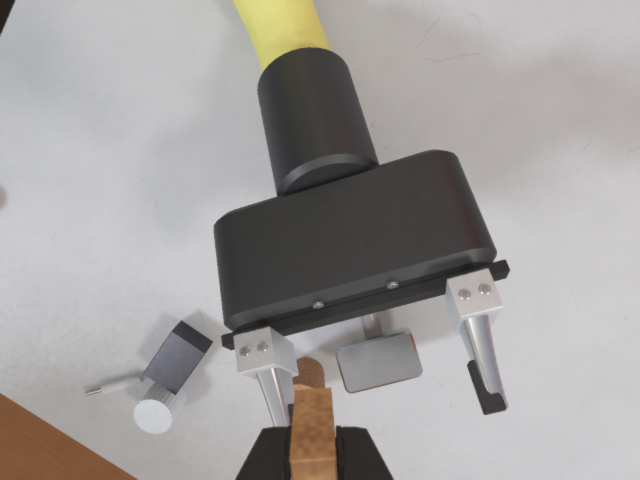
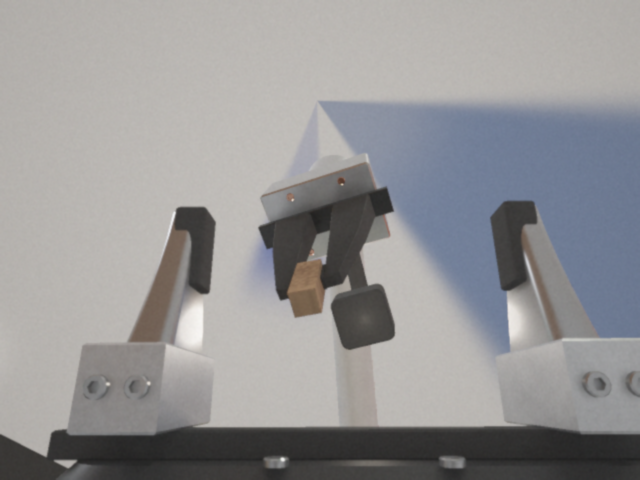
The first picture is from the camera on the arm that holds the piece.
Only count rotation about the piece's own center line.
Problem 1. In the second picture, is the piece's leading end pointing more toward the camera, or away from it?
toward
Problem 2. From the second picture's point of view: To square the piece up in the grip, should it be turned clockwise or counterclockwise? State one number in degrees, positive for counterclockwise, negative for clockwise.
4.8
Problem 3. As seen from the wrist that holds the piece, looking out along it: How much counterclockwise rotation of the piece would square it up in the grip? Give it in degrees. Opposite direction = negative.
-4.8
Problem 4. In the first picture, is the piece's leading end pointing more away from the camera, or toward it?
away
